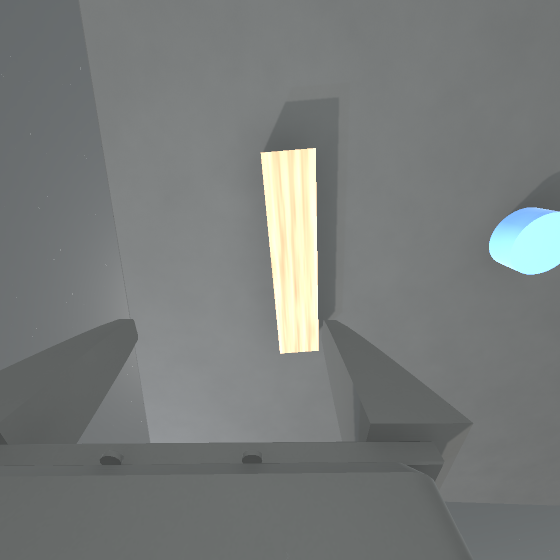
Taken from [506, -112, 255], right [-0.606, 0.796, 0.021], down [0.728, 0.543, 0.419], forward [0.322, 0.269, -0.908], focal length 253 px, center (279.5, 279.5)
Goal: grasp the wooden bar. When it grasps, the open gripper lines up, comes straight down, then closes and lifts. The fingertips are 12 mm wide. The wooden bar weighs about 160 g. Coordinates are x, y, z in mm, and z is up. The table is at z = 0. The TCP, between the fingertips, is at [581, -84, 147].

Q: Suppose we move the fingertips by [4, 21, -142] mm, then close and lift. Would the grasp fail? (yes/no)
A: yes
